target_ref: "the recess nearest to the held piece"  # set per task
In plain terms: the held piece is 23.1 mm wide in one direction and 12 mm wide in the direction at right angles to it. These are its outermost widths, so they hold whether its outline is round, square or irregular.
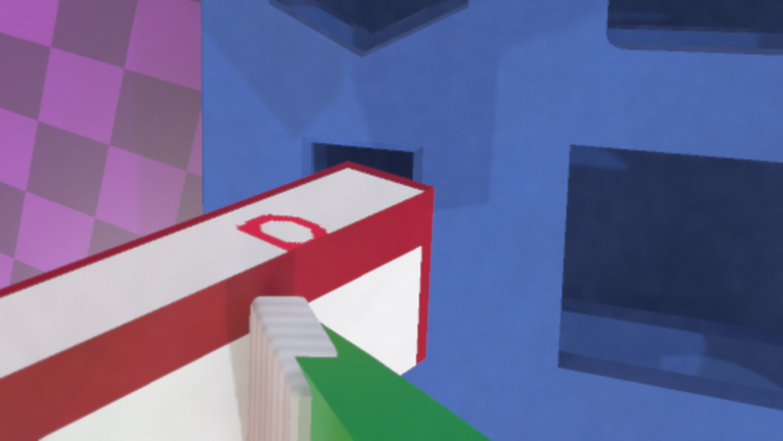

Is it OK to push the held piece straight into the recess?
Not yet. Swing the held piece's back end 28° right and 6° towards the camera, pivoting on its leading end. Shift the held piece 4 mm left and 5 mm away from the camera. Then push it straight in.
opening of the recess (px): [358, 229]
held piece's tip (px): [386, 256]
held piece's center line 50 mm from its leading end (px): [91, 403]
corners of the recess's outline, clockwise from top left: [309, 144], [413, 154], [408, 317], [308, 299]
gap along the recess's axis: 18 mm
